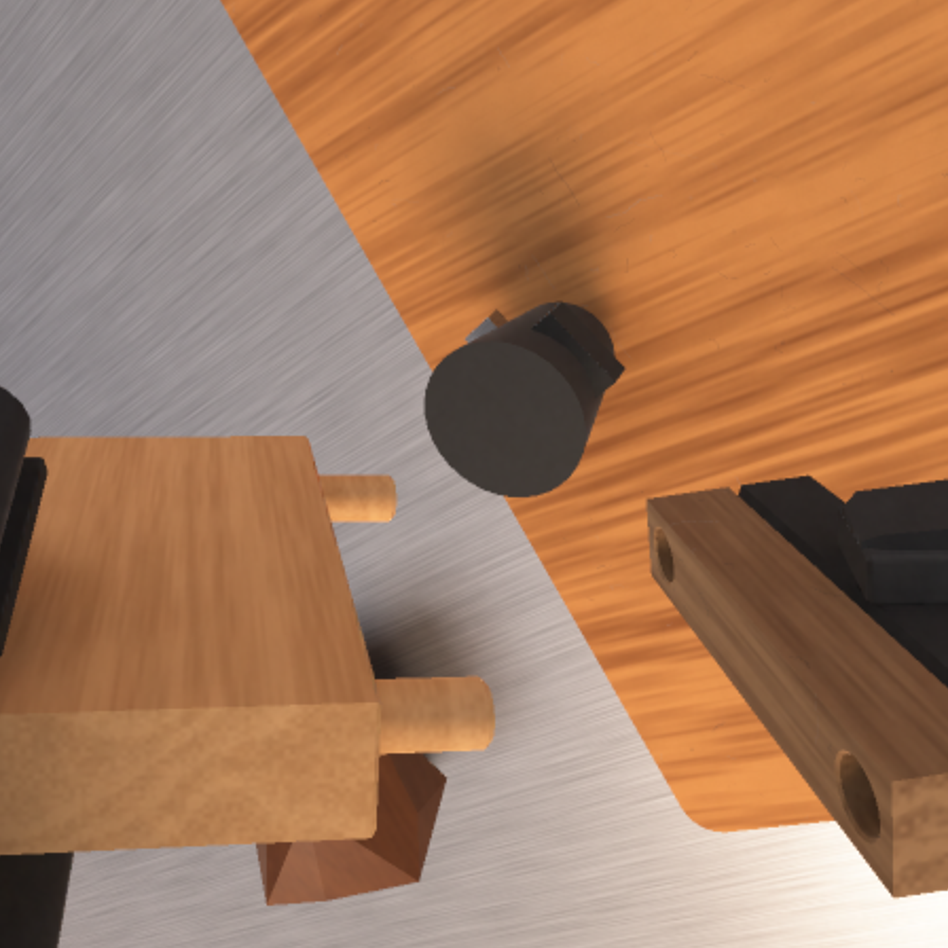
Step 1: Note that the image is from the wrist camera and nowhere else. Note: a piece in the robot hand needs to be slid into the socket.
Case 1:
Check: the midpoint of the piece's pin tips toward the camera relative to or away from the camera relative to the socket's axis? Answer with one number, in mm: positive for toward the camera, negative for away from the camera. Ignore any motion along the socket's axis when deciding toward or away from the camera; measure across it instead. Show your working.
Leading end at x=430, y=583, socket at x=741, y=652
Gap along the axis ≈ 32.6 mm
Pushed straight in, it lands at x=737, y=538
Its miss has a component of 24.3 px toward the camera
Scale that way ≈ 3.23 px/mm
Offset = 24.3 / 3.23 = 7.5 mm
=> +7.5
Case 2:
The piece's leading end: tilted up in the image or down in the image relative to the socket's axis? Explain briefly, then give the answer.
Leading end at x=430, y=583
30 mm back along its center line: x=140, y=589
If it were straight, that would be at x=145, y=624
The difference has a component of 33.7 px up in the image
At about 10.0 px/mm, that's 33.7 / 10.0 = 3.4 mm
Its back end leans asin(3.4 / 30) = 7° that way, so its leading end points down in the image
=> down
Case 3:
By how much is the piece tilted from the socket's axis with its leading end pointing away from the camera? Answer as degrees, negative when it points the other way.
+7
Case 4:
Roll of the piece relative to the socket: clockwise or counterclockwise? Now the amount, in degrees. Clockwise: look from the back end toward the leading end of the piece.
counterclockwise, 1°
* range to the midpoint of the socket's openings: 13.1 cm
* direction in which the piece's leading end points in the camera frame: [0.99, 0.01, 0.11]
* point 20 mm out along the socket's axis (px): x=559, y=679
